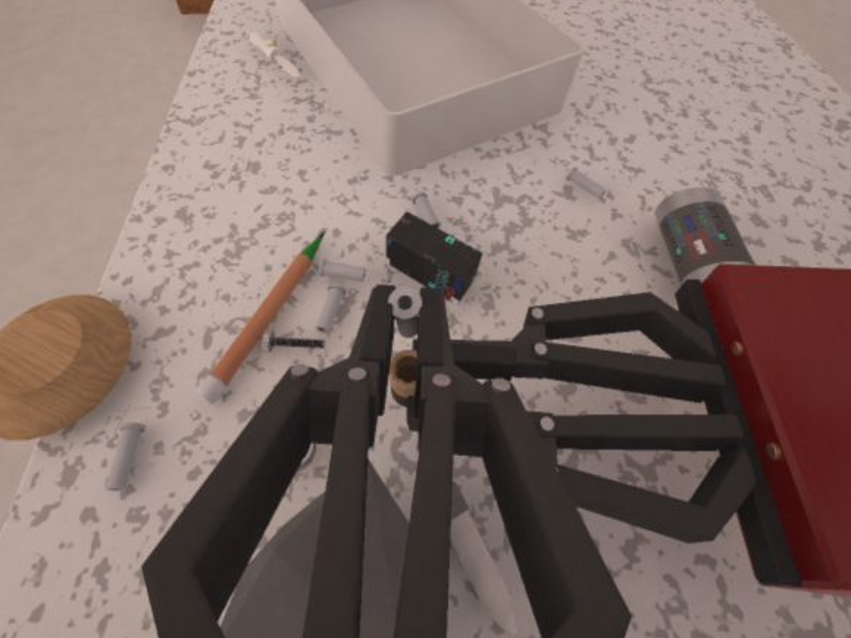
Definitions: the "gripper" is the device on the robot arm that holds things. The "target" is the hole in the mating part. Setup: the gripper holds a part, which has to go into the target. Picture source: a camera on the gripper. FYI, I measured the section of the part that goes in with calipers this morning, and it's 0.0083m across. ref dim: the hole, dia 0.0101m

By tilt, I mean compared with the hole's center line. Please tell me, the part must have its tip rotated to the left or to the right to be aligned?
To the left.
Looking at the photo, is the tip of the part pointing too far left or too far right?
It's pointing too far right.
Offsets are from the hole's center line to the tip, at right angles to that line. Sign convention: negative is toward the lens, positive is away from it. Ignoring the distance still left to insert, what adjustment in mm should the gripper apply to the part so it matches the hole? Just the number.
-13.5
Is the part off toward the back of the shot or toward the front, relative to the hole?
Toward the back
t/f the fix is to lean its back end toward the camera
false
